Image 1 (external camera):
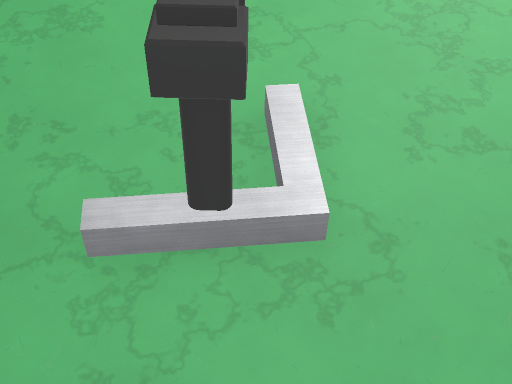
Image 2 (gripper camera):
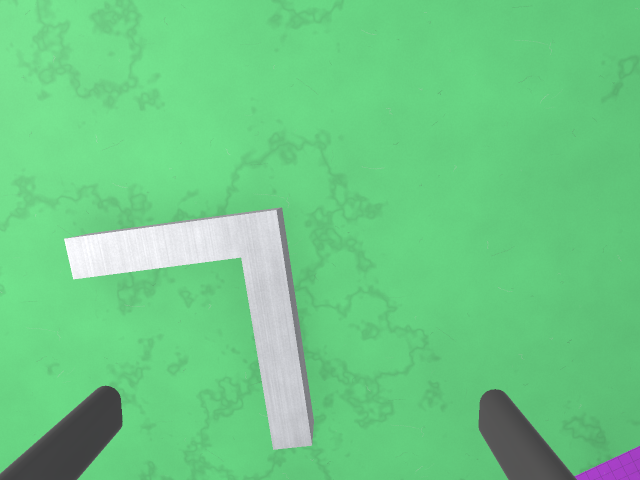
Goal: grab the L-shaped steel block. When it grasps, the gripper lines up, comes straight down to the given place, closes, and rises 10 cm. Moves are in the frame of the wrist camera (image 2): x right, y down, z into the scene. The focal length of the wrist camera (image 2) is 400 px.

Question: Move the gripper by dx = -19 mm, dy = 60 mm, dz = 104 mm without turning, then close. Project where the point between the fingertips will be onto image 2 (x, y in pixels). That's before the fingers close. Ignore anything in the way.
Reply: (273, 438)

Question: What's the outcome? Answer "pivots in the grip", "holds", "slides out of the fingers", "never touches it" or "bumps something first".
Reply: pivots in the grip
